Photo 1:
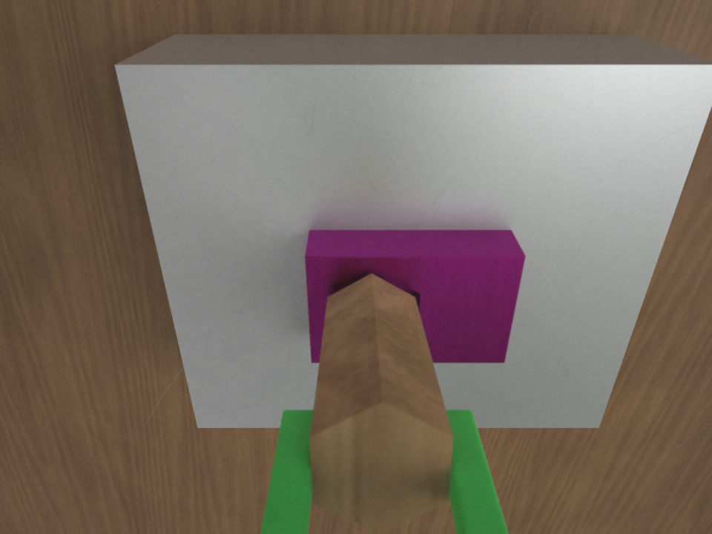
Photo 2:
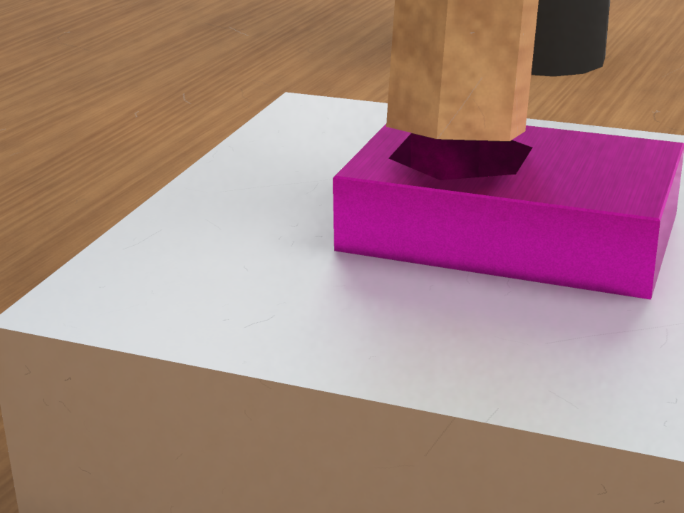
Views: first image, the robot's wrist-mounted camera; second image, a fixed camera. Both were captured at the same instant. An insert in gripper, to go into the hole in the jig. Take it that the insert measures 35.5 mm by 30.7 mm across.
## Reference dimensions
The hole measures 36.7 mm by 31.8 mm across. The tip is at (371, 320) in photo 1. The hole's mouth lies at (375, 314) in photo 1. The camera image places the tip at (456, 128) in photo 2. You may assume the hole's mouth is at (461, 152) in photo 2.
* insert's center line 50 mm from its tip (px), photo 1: (376, 400)
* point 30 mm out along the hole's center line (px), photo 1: (378, 371)
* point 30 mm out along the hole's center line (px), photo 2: (465, 33)
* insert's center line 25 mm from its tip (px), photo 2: (465, 26)
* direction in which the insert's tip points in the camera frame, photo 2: [-0.06, 0.96, 0.27]
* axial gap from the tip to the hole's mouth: 5.4 mm
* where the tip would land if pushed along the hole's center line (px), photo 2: (455, 149)
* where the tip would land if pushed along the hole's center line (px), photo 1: (370, 310)
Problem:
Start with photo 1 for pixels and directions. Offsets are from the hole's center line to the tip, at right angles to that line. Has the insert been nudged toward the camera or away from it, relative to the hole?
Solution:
Toward it
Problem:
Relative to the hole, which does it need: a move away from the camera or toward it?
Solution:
away
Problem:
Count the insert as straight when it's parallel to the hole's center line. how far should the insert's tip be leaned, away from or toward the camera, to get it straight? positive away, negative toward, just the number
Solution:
-11.9°
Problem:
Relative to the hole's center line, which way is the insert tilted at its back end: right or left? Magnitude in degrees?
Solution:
right, 0.7°
